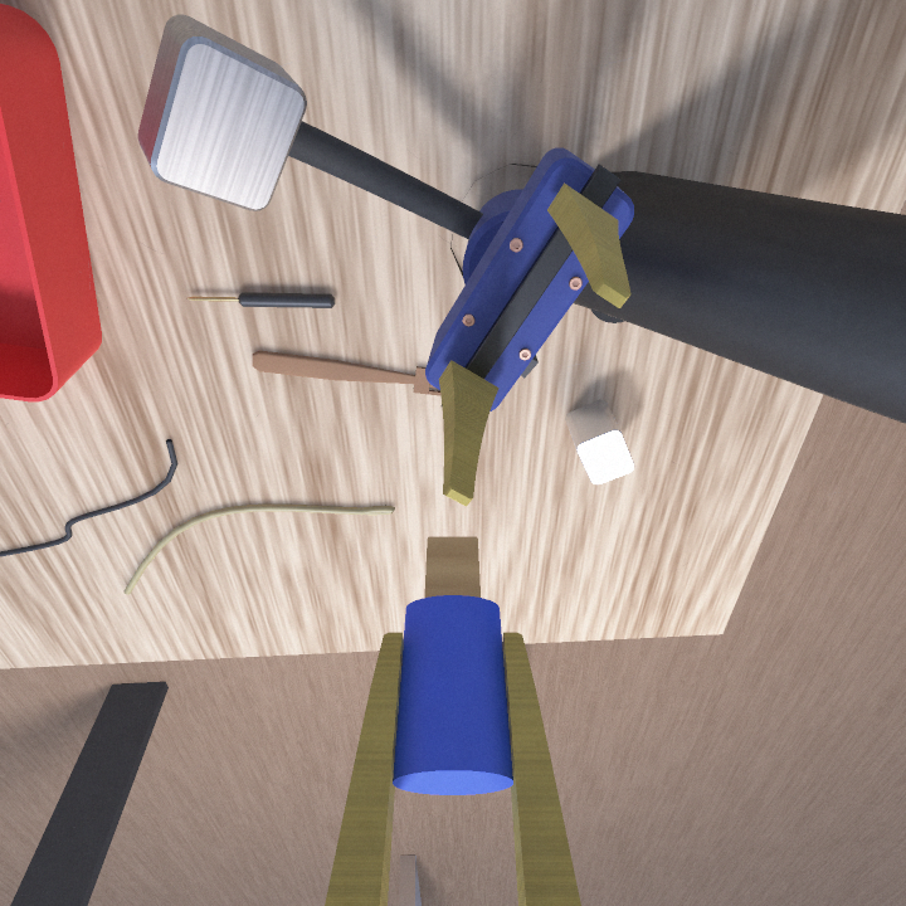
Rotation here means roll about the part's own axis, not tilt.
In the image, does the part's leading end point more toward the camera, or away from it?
Away
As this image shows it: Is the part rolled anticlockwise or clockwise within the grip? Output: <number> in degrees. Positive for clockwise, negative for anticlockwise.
0
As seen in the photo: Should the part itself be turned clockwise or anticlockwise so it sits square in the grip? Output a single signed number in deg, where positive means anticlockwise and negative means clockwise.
0
